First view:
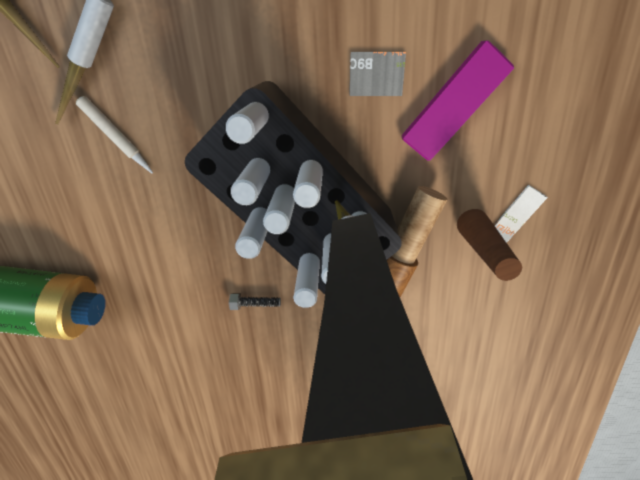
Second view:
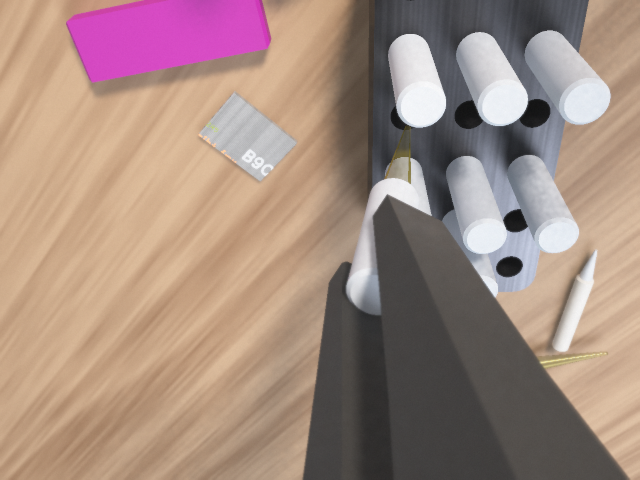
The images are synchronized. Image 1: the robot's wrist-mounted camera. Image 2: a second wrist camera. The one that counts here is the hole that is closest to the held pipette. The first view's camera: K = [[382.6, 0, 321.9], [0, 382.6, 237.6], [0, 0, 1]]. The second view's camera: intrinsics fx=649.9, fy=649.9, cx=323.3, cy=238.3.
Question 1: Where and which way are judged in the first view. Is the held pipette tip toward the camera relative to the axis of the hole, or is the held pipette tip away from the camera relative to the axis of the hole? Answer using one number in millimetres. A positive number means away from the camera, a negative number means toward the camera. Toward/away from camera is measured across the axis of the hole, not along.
0.0
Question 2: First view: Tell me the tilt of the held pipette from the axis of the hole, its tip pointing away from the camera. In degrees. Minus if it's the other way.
+5.5
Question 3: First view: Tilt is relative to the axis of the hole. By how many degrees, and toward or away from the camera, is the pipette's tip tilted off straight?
5.5 degrees, away from the camera.
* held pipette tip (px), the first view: [336, 202]
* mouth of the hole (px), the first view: [336, 196]
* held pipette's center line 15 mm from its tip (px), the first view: [340, 210]
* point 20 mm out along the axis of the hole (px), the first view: [336, 209]
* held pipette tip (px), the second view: [407, 127]
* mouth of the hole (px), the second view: [405, 116]
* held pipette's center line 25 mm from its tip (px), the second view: [400, 165]
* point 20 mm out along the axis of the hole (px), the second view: [411, 144]
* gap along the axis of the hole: 9.0 mm
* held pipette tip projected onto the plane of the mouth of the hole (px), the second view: [405, 115]
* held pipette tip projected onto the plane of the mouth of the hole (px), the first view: [336, 196]
